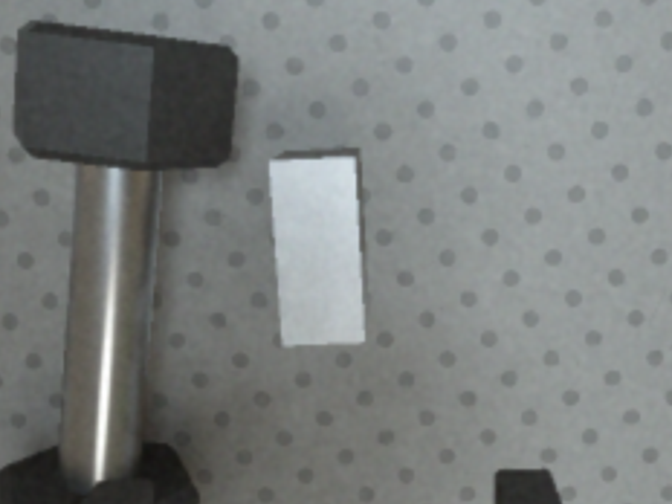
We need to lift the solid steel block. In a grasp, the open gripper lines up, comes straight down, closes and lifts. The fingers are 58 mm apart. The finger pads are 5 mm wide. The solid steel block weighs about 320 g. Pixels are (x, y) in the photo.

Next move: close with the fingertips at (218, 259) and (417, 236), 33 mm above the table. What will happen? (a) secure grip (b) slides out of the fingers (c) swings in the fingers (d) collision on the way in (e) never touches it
e
